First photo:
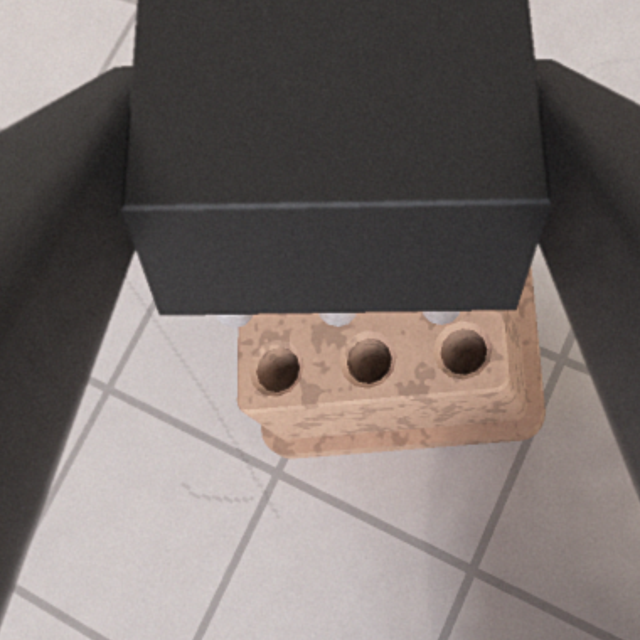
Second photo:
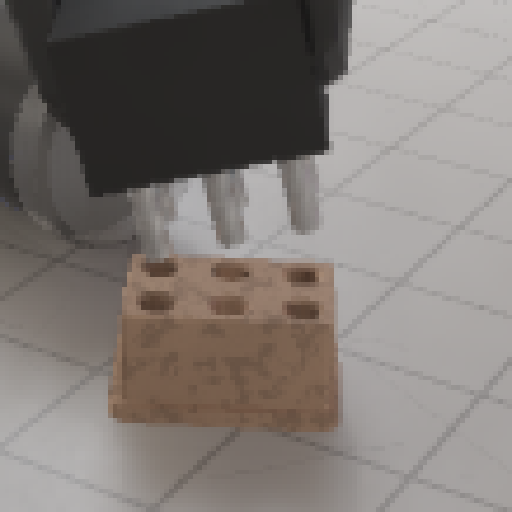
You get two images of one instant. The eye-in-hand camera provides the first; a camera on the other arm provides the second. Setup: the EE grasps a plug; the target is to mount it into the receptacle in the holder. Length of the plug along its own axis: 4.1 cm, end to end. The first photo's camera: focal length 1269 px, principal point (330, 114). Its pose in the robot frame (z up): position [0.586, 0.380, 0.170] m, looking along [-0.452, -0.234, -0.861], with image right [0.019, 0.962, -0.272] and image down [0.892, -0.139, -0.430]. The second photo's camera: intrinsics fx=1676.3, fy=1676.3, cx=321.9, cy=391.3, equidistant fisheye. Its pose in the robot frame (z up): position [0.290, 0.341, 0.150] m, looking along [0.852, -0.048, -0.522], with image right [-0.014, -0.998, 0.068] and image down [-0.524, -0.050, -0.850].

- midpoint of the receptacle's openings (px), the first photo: (366, 313)
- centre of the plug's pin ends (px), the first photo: (336, 259)
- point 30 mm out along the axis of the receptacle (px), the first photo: (296, 230)
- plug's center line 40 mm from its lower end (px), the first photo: (334, 87)
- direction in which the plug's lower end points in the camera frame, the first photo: [0.01, 0.49, 0.87]
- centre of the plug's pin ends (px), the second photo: (234, 222)
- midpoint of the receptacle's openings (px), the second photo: (230, 287)
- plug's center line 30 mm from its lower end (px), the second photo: (190, 53)
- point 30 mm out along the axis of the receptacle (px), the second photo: (238, 120)
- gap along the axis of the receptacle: 13.3 mm
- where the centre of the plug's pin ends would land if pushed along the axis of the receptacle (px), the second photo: (230, 295)
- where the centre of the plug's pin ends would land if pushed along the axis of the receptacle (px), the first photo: (364, 293)
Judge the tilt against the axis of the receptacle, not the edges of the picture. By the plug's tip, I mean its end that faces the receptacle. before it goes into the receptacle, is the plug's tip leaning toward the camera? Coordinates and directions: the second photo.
no
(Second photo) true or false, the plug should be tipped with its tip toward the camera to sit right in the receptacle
true
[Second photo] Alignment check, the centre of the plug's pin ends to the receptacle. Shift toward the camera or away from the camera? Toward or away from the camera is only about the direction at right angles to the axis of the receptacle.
away
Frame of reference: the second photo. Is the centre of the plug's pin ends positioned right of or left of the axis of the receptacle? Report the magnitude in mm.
right, 0.1 mm
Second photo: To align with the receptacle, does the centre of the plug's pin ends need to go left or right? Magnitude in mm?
left, 0.1 mm
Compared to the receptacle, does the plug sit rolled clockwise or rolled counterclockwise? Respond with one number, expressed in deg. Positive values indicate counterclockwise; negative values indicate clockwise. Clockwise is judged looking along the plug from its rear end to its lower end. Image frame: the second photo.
0
